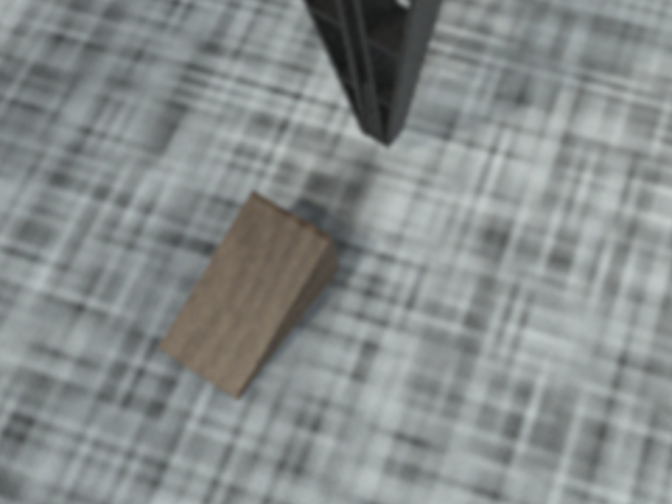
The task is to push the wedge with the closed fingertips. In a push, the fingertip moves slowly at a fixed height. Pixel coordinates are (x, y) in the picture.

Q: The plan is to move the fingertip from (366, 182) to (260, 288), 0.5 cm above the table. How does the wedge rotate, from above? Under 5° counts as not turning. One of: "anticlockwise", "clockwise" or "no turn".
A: no turn
